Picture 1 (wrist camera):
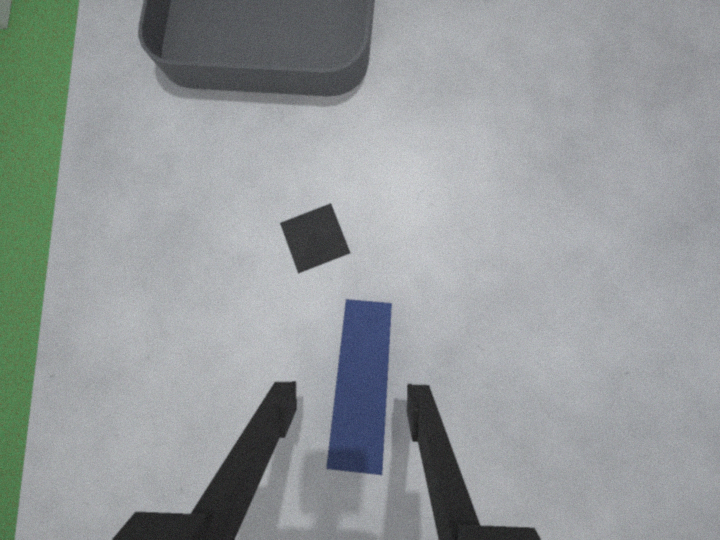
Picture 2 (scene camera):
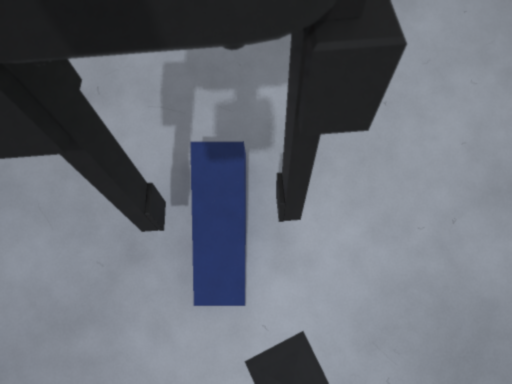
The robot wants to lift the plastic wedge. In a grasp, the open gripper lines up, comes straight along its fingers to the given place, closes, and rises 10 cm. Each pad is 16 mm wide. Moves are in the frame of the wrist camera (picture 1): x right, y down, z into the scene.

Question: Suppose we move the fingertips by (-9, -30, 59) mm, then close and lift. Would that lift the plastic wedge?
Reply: No

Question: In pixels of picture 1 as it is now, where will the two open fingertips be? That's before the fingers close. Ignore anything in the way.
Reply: (301, 319) and (381, 320)

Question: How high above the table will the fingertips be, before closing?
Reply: -16 mm

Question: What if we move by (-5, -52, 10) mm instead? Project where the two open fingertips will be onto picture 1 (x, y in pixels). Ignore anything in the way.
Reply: (292, 293) and (395, 295)
